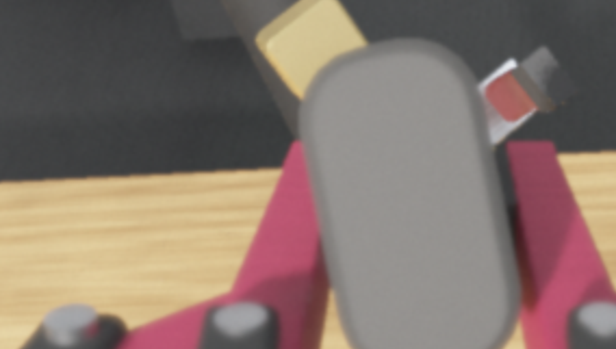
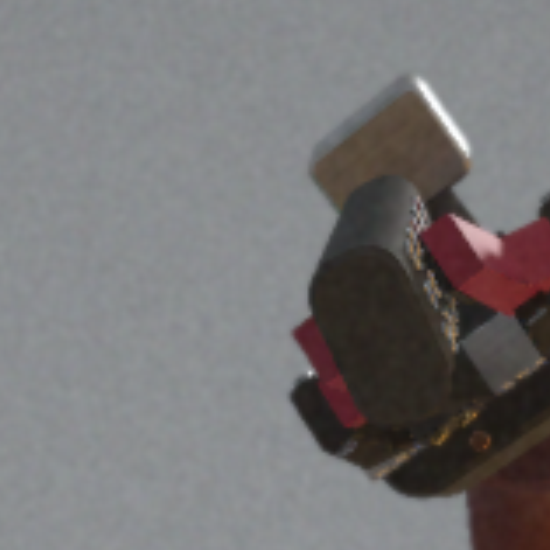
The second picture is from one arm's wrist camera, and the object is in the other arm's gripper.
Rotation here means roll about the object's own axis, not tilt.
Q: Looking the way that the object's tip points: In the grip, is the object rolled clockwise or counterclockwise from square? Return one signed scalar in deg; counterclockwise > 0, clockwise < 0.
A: 11
